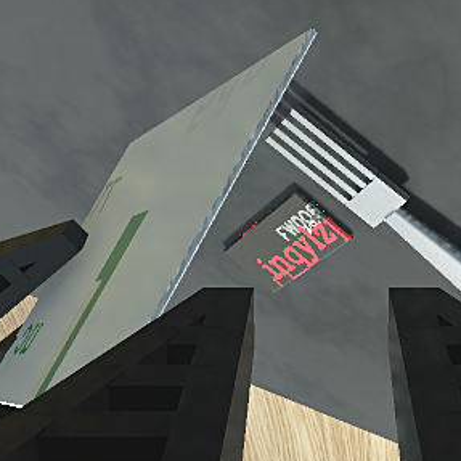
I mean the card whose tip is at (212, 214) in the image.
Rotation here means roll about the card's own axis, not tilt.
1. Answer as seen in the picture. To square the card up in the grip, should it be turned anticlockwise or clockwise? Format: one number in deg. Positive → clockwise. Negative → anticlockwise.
15
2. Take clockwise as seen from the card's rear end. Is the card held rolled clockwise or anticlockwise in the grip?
clockwise
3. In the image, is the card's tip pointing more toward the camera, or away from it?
toward
